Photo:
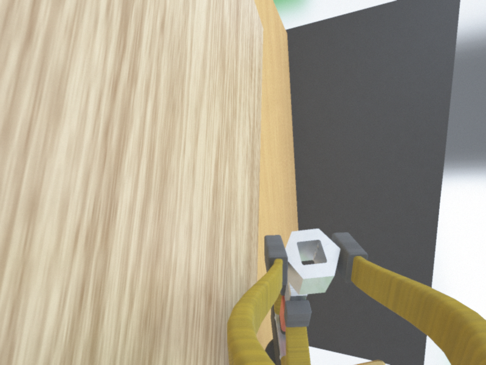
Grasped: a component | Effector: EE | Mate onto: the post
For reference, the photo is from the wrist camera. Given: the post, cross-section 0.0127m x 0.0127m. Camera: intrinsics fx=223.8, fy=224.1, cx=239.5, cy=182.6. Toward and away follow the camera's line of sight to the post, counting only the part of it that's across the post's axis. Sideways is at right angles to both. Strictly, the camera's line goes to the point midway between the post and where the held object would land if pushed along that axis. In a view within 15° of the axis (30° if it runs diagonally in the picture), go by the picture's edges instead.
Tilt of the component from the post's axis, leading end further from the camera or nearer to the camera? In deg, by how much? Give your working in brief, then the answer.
If it were straight, the component would be seen about 29° from end-on
It's seen about 21° from end-on
Its rear end leans 29 - 21 = 8° nearer to the camera, so its leading end points further from the camera
Answer: 8 degrees further
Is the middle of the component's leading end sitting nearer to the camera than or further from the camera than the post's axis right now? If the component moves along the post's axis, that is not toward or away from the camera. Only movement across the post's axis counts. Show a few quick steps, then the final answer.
Leading end at (306, 271), post at (297, 286)
Gap along the axis ≈ 33.1 mm
Pushed straight on, it lands at (300, 293)
Its miss has a component of 5.8 px nearer to the camera
Scale that way ≈ 1.32 px/mm
Offset = 5.8 / 1.32 = 4.4 mm
Answer: nearer
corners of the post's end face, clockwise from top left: (288, 279), (302, 278), (306, 293), (291, 294)
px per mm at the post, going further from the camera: 1.3
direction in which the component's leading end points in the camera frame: [0.12, 0.66, 0.74]
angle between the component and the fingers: 59 degrees
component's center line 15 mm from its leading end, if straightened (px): (309, 258)
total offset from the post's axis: 5.5 mm
